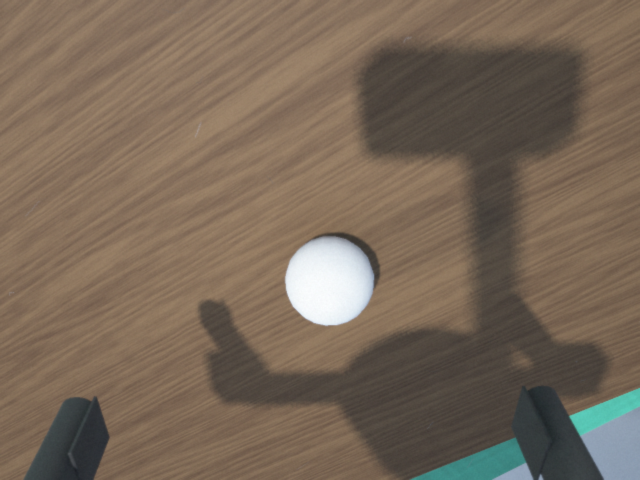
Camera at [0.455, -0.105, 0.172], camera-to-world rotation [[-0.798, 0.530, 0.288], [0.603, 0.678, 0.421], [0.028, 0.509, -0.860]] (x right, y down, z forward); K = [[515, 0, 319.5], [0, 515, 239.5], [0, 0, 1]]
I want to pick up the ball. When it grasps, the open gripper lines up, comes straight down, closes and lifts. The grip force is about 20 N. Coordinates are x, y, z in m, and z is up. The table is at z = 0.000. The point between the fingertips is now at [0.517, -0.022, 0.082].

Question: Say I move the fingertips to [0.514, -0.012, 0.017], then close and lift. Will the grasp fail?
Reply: No

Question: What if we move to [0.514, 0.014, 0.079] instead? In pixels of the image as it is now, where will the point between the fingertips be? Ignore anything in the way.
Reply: [398, 467]

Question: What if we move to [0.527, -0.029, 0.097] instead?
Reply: [261, 466]
